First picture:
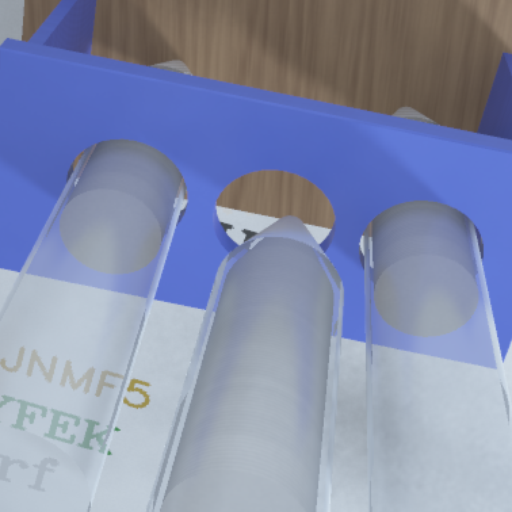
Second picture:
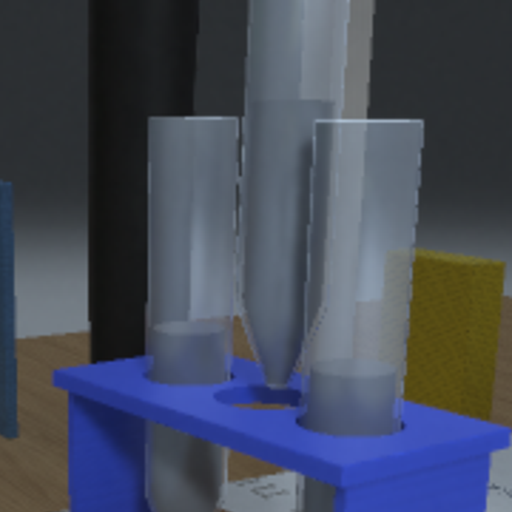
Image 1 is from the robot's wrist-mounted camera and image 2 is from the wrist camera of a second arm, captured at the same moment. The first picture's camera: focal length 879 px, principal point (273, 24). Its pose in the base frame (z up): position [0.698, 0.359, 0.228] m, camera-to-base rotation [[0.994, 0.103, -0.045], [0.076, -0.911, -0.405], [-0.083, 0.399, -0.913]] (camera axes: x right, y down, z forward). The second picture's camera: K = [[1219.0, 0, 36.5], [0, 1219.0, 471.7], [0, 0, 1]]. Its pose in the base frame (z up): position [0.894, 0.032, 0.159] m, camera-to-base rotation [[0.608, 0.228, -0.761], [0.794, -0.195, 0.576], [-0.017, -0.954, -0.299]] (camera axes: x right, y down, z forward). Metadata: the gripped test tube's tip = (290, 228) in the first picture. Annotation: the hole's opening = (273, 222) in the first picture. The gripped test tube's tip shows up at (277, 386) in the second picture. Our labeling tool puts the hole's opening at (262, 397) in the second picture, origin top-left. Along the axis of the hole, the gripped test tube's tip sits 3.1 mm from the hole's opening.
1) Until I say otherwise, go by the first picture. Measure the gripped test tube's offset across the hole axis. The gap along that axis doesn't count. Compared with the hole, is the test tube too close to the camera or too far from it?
Too close
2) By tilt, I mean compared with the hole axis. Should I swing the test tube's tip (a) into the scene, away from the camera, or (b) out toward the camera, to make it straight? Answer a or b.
b
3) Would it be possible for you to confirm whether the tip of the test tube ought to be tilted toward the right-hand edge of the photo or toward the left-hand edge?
It ought to be tilted toward the left-hand edge.
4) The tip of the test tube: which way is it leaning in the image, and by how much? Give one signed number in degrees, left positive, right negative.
-2°
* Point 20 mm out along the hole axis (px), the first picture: (264, 291)
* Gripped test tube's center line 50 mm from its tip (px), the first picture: (254, 425)
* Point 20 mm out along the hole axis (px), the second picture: (265, 317)
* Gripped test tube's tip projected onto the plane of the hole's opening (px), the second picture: (276, 398)
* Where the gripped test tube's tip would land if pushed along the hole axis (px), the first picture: (291, 218)
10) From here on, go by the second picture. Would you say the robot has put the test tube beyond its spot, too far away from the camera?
No
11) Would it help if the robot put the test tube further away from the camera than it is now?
Yes
